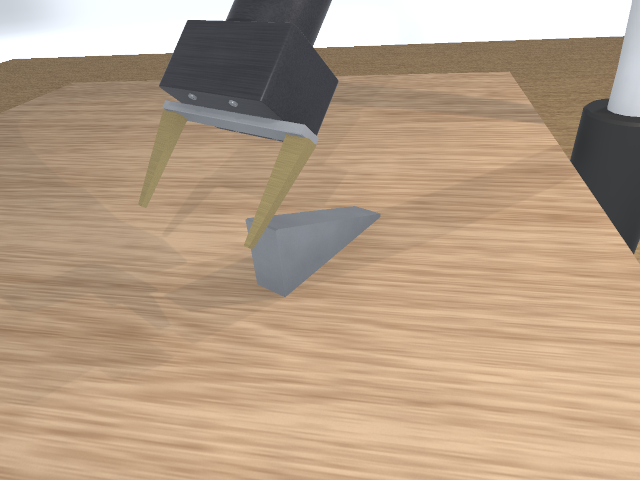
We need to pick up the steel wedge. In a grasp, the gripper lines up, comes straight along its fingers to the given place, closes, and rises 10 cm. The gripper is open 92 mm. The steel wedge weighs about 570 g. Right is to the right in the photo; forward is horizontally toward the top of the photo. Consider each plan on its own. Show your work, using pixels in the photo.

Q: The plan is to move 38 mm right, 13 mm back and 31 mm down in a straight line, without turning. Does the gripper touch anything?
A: Path of the gripper's tip: (190, 225) to (257, 276)
Height above the table: 46 mm to 15 mm
Nothing is in the way.
Answer: No.

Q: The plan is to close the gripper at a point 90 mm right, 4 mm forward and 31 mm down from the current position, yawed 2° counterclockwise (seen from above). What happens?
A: Open fingertips: (285, 236) and (409, 276)
Their height above the table: 15 mm
Way in: clear.
The fingers overlap it by 21 mm from their tips.
Width at the pads: 23 mm
Once gripped, the pads press on it head-on.
Weight: about 570 g
Center of mass: (308, 239)
The pads can hold that.
Answer: It's held firmly, and lifts cleanly.
